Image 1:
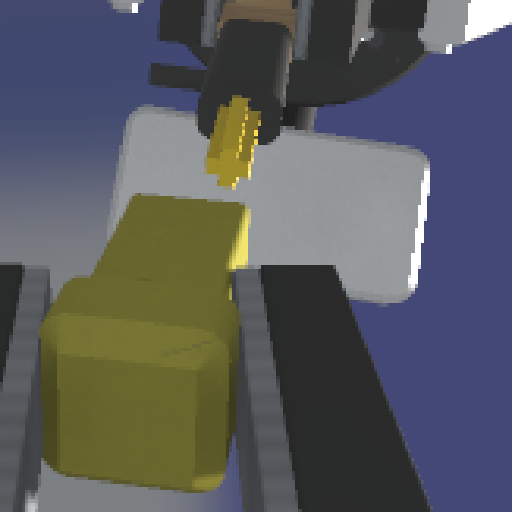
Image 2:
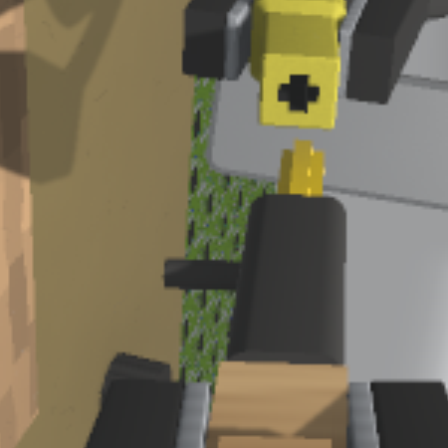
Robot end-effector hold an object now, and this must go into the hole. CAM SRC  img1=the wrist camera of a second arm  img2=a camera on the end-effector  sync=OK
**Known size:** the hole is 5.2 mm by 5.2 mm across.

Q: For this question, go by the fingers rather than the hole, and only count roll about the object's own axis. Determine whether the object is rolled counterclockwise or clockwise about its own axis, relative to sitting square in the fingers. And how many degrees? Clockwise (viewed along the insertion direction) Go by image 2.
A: 0 degrees
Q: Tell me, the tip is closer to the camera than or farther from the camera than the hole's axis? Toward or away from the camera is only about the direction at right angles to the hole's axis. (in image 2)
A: Closer
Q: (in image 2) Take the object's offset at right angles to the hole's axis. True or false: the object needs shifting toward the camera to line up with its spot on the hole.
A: False
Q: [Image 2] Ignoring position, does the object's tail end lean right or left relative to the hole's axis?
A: Left
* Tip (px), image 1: (227, 168)
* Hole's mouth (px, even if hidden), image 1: (189, 250)
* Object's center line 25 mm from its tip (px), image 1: (246, 82)
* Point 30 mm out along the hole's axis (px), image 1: (237, 118)
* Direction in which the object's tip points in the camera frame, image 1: [-0.10, 0.35, -0.93]
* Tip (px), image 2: (303, 157)
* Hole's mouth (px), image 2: (298, 93)
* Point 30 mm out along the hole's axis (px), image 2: (301, 211)
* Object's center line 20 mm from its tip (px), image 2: (294, 254)
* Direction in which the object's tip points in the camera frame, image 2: [0.01, -0.52, 0.86]
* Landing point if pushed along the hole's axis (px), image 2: (300, 75)
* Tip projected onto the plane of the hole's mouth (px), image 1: (189, 277)
